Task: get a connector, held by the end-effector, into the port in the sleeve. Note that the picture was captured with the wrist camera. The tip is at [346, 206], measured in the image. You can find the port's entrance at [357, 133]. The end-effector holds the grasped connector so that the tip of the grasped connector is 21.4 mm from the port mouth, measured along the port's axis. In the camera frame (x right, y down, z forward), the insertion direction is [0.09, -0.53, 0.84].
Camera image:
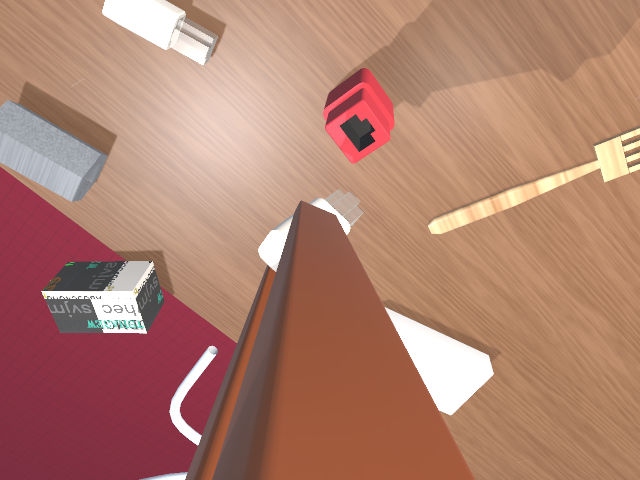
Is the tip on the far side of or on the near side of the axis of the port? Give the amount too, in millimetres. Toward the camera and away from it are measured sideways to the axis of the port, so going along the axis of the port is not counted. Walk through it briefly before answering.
Tip at [346, 206], port at [357, 133]
Gap along the axis ≈ 21.4 mm
Pushed straight in, it lands at [349, 179]
Its miss has a component of 47.0 px to the far side
Scale that way ≈ 2.53 px/mm
Offset = 47.0 / 2.53 = 18.6 mm
Final answer: far side, 18.6 mm
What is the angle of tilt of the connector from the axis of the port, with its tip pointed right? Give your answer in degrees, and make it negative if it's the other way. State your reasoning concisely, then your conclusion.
Tip at [346, 206]
10 mm back along its center line: [333, 216]
If it were straight, that would be at [345, 220]
The difference has a component of 11.8 px left
At about 3.06 px/mm, that's 11.8 / 3.06 = 3.9 mm
Its back end leans asin(3.9 / 10) = 23° that way, so its tip points right
Final answer: 23
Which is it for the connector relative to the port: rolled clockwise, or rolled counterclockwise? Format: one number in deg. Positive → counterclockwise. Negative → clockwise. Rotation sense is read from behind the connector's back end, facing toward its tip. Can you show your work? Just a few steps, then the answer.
Across its tip, its midline runs from [334, 195] to [358, 218]
Matched to the port, that would run from [337, 192] to [355, 220]
So it's rolled about 19° counterclockwise
Final answer: 19
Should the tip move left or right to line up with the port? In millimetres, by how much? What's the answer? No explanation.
right, 1.5 mm
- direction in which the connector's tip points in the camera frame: [0.47, -0.39, 0.79]
